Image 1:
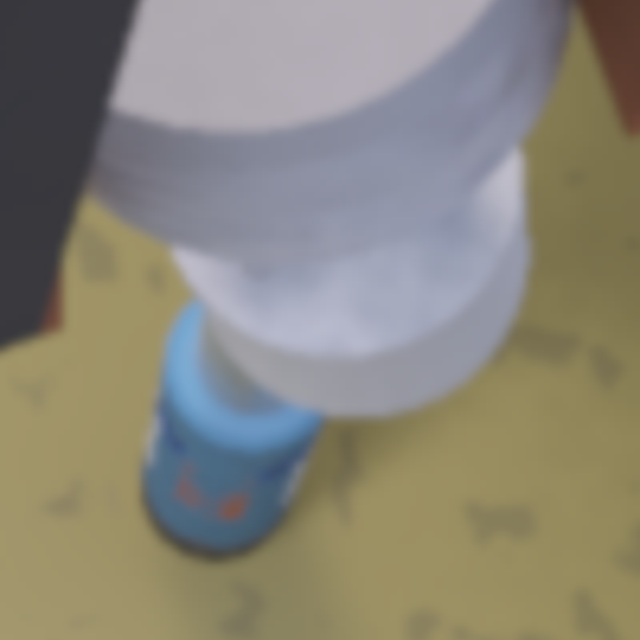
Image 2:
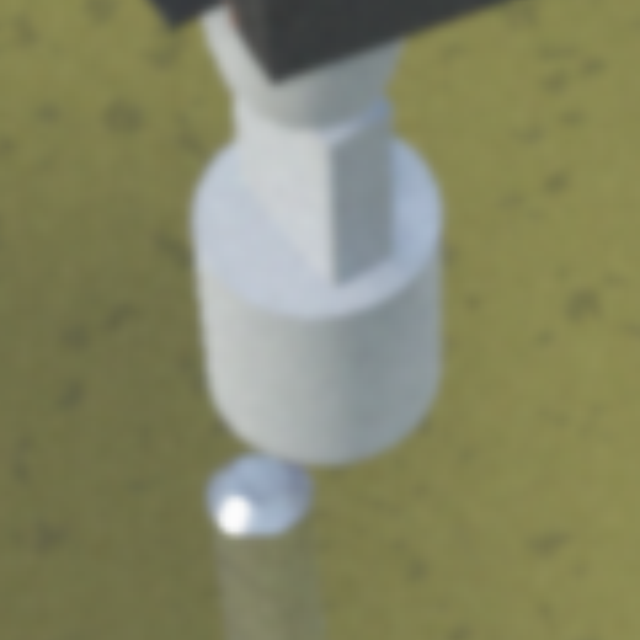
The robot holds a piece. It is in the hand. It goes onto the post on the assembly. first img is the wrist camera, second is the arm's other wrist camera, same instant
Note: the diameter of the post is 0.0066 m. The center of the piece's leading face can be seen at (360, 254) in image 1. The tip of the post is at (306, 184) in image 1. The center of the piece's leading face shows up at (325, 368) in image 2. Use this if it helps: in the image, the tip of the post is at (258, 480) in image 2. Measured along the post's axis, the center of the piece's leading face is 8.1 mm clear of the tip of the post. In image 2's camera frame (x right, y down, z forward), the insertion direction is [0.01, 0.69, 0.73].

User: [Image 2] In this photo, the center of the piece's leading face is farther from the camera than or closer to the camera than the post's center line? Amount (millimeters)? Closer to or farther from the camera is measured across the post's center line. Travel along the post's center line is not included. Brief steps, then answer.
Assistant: Image 2: bottom at (325, 368), post at (258, 480)
Image 1: bottom at (360, 254), post at (306, 184)
Let g be the gap along the axis, d the offset away from image 2's camera, and s the offset to the right in image 2
s ≈ 4.8 mm
In image 2 it looks 6.4 mm out along the axis: 0.62 g + 0.79 d - 0.02 s = 6.4
In image 1 it looks 3.1 mm across the axis (right is positive): 0.96 d + 0.27 s = 3.1
Solving: g = 8.1 mm, d = 1.9 mm
So: Farther, 1.9 mm
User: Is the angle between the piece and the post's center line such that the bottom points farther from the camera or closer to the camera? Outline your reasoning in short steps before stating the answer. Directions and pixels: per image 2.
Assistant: If it were straight, the piece would be seen about 40° from end-on
It's seen about 33° from end-on
Its back end leans 40 - 33 = 7° closer to the camera, so its bottom points farther from the camera
So: Farther
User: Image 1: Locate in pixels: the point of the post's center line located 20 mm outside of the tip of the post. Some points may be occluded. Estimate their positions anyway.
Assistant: (338, 78)
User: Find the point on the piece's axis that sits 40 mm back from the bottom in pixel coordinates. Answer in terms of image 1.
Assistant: (297, 33)
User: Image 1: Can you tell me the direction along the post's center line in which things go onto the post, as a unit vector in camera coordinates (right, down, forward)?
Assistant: [-0.01, 0.20, 0.98]
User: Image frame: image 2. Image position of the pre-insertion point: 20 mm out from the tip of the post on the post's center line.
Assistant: (235, 269)
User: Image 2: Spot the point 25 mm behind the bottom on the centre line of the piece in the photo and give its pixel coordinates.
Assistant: (312, 123)
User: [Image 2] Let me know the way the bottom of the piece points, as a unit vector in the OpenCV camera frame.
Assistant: [-0.03, 0.59, 0.81]
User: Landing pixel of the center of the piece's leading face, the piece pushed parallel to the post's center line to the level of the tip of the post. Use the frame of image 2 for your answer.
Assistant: (331, 449)
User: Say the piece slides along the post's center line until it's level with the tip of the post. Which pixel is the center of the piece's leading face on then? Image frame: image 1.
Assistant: (346, 290)
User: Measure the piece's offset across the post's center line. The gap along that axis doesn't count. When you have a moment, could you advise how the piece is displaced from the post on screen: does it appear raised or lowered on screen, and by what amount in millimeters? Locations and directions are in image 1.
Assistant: Lowered, 4.8 mm
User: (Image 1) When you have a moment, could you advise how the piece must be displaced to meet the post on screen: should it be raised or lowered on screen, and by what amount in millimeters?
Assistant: Raised, 4.8 mm
